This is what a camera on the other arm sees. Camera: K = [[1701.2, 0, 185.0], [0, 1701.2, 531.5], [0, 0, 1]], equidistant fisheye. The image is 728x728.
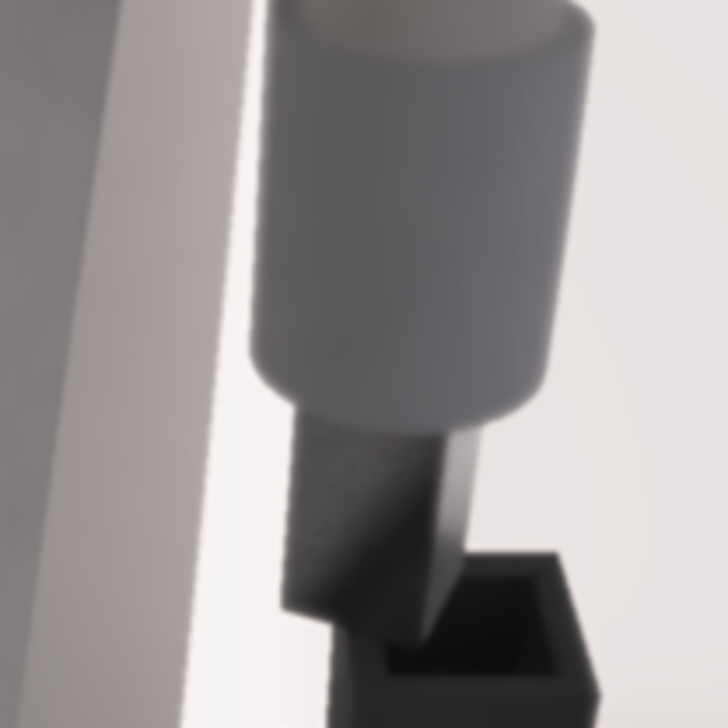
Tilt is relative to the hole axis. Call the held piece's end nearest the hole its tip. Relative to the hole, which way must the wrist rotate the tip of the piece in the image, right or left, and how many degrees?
Right, 1.6 degrees

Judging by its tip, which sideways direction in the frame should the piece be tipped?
Right

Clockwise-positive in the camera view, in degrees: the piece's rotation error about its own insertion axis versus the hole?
23.9°

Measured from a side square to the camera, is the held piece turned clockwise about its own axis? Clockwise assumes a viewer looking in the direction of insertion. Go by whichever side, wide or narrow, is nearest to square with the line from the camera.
yes

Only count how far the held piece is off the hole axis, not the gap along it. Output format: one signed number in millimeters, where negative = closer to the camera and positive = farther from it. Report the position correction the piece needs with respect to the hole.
-1

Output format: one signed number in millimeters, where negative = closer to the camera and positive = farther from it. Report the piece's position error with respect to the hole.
1

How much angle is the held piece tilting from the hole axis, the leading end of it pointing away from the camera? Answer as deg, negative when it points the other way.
0.2

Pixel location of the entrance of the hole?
[463, 620]

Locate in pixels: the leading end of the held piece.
[372, 592]

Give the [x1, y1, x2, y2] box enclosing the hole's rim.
[372, 570, 559, 673]

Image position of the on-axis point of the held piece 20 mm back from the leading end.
[418, 158]

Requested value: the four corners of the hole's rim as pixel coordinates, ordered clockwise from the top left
[372, 571], [531, 570], [559, 672], [388, 673]

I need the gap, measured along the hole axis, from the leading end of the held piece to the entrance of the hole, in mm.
0 mm

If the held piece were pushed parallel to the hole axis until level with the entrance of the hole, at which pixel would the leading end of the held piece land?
[372, 595]

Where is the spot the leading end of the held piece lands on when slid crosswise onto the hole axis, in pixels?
[463, 616]

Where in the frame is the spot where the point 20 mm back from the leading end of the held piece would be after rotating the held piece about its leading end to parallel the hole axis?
[402, 156]
